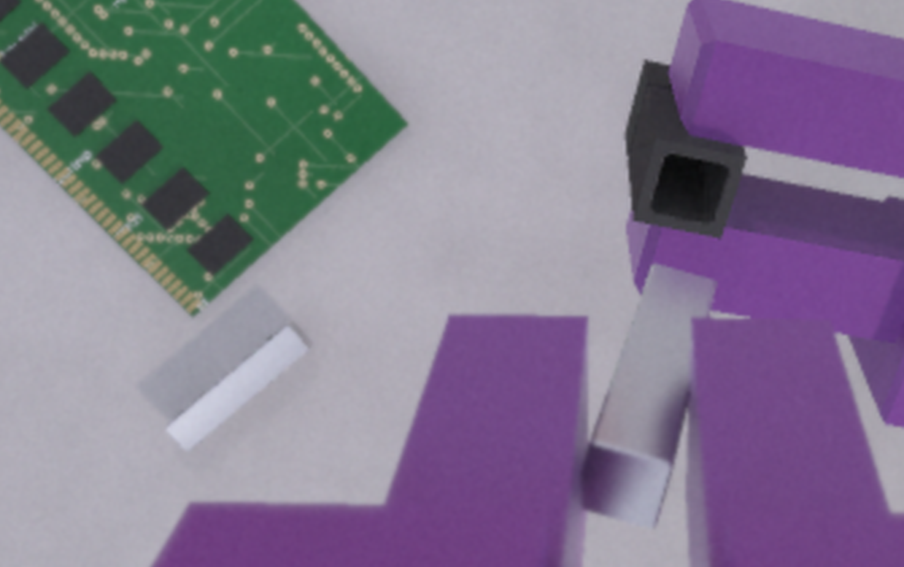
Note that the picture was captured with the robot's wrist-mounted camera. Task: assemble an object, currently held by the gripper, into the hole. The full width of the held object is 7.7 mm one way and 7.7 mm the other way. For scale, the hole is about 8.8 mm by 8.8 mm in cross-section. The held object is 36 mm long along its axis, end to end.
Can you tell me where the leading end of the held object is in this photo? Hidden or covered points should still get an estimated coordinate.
(677,299)
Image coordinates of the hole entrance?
(689,189)
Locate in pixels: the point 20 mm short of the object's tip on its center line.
(650,391)
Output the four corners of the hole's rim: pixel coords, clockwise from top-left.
(665,153), (730,166), (712,225), (649,212)
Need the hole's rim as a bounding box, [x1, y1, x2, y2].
[649, 153, 730, 225]
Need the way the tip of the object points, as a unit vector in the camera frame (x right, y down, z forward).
[0.17, -0.42, 0.89]
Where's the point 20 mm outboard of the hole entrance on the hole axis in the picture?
(703,264)
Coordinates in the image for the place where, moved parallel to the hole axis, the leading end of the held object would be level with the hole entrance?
(662,201)
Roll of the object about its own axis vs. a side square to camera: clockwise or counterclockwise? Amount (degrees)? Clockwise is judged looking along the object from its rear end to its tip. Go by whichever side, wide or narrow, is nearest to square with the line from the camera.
Counterclockwise, 1°
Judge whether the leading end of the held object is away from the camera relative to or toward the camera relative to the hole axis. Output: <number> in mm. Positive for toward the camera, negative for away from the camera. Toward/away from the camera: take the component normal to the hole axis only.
-1
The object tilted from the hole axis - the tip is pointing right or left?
Right
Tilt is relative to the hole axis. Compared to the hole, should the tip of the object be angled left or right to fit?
Left.
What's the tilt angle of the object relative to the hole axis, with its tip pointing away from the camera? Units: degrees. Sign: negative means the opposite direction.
5
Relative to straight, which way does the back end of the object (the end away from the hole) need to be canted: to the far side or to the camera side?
Far side
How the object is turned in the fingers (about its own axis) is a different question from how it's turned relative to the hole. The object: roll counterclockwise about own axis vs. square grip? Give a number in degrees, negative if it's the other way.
-12
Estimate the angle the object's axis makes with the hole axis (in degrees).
13°
